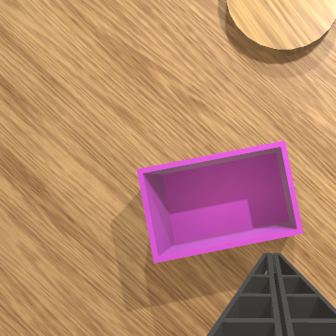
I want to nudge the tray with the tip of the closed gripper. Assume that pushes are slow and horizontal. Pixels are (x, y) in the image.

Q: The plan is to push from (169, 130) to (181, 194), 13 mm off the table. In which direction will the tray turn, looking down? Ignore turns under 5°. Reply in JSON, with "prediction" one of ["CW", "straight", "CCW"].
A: {"prediction": "CCW"}
